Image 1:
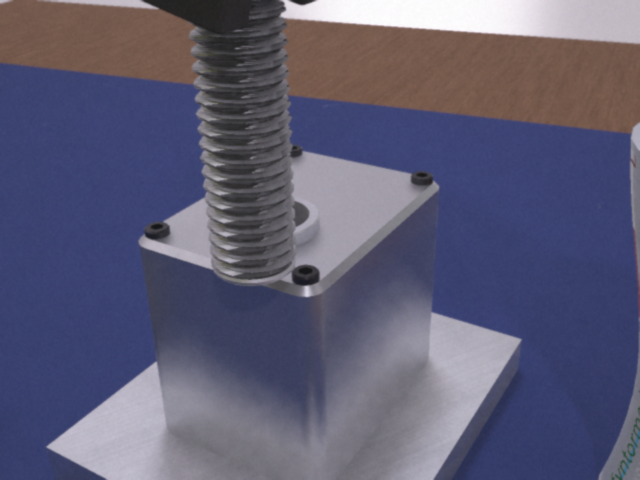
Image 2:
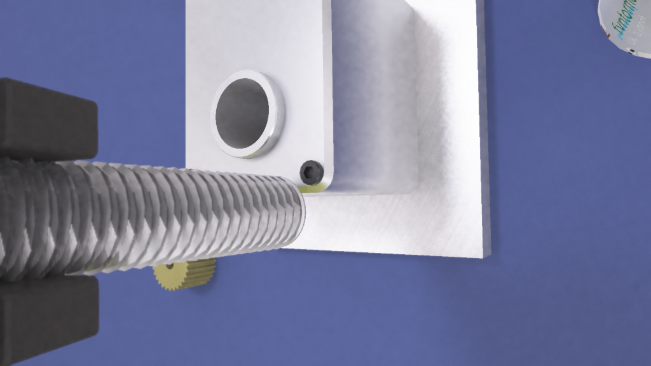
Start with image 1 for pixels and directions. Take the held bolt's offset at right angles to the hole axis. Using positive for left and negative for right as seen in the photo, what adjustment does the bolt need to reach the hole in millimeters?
-5 mm

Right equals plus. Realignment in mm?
5 mm

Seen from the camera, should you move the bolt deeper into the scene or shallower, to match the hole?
Deeper

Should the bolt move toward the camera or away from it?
away
